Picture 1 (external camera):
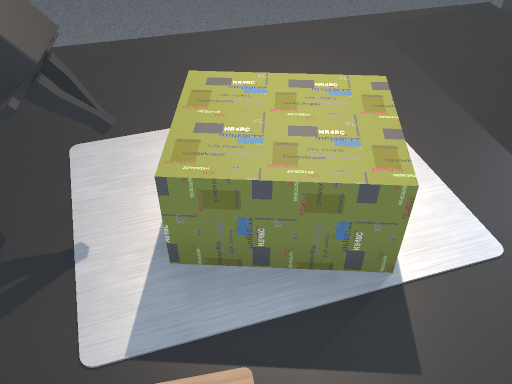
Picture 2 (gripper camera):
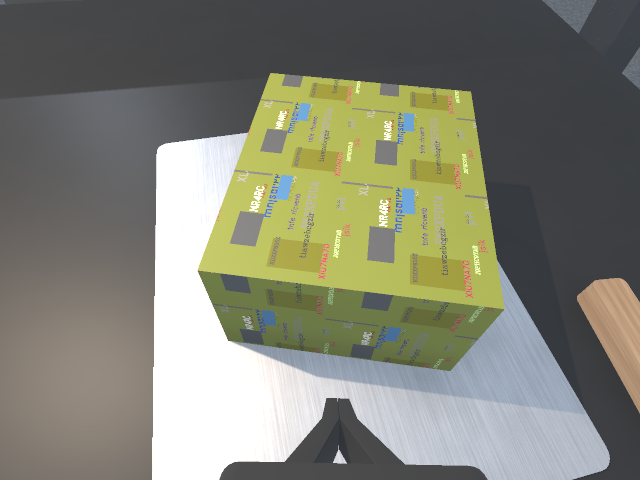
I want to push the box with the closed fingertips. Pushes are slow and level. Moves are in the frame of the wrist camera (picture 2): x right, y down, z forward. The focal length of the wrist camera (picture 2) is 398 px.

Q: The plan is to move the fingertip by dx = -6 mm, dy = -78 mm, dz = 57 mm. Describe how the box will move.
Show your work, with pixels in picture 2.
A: The push goes from [337, 412] to [321, 230].
In picture 2, it goes mostly up.
The center of mass is at [354, 211]. Projected to the push's height, it's at [358, 177].
The push's line passes left of the center of mass.
Pushing up, left of the center of mass, turns it clockwise.
Answer: It slides, and turns clockwise by about 5° (seen from above).

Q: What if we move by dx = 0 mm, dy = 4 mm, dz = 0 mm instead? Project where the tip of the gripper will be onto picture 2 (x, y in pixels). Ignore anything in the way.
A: [337, 422]

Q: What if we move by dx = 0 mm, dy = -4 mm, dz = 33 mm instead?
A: [334, 376]
